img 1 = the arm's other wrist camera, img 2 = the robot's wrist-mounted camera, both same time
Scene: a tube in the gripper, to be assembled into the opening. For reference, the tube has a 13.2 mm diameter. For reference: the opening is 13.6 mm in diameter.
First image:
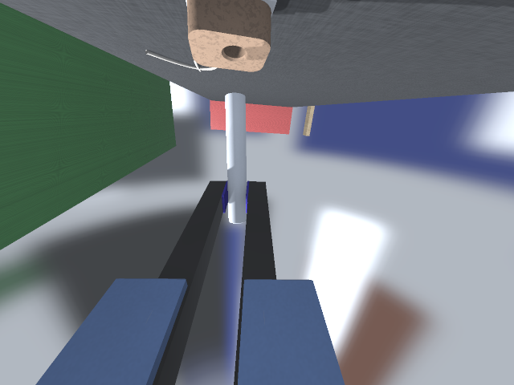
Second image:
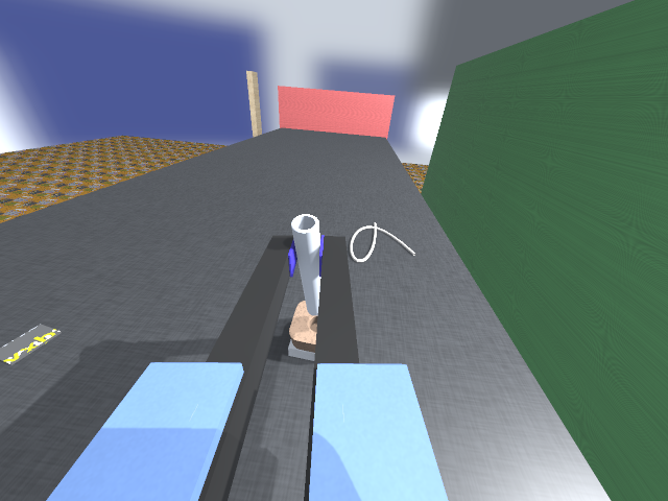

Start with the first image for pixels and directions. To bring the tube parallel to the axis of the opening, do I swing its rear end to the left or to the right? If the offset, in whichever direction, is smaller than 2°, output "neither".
neither
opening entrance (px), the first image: (234, 54)
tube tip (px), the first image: (235, 96)
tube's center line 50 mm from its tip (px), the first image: (237, 173)
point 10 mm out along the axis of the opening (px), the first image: (234, 71)
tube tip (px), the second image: (315, 307)
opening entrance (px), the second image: (317, 323)
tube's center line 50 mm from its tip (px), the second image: (310, 266)
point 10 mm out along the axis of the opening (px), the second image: (317, 317)
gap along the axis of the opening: 25 mm
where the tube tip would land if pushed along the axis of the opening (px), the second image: (317, 322)
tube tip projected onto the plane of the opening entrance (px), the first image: (235, 54)
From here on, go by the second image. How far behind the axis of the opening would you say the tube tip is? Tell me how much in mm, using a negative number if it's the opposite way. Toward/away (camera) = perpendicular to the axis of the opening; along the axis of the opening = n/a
1
